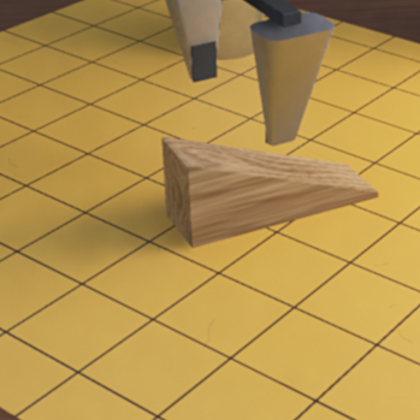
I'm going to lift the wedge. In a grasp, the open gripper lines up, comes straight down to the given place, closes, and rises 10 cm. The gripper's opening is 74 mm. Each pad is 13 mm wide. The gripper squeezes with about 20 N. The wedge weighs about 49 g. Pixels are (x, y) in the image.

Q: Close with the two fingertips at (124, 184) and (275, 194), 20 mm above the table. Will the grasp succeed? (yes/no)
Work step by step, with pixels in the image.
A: Way in: a finger hits the wedge at (277, 178).
Answer: no
